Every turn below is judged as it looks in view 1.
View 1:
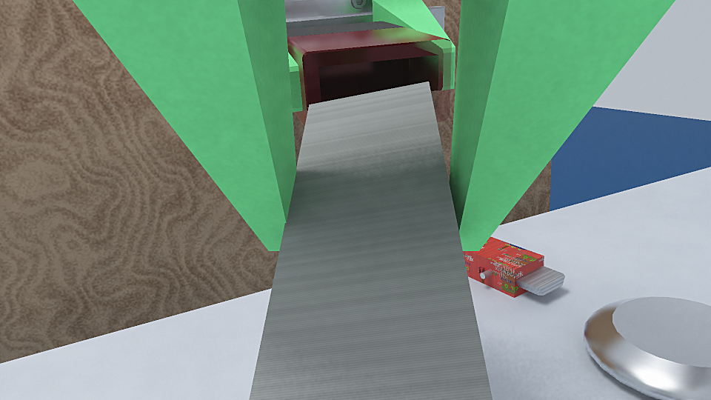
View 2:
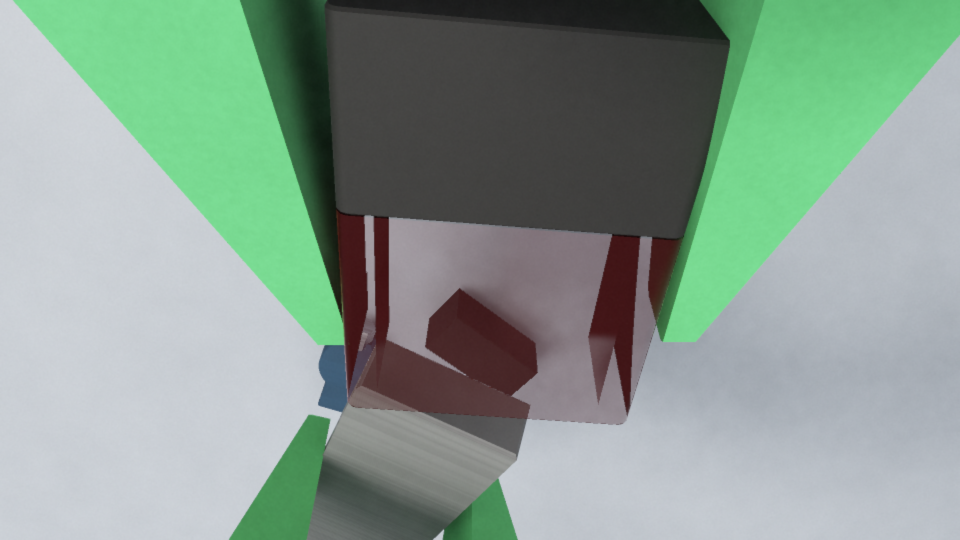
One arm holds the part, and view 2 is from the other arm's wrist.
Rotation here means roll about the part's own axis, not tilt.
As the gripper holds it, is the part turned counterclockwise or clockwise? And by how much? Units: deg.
counterclockwise, 11°
